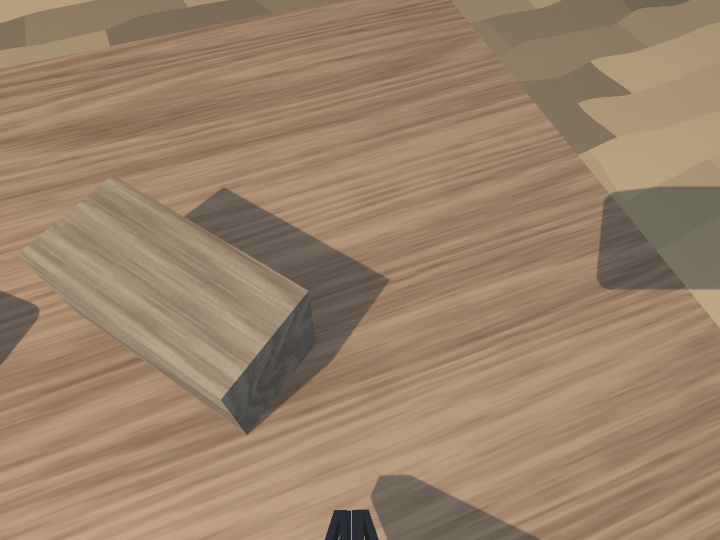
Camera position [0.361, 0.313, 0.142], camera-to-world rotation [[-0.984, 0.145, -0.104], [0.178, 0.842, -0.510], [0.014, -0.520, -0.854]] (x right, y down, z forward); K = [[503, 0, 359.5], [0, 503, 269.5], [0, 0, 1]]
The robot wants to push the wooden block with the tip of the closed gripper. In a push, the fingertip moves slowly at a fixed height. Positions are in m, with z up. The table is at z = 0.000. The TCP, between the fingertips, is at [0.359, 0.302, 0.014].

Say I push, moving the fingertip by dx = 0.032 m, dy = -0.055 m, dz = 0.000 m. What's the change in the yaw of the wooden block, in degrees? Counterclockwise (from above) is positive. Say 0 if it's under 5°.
0
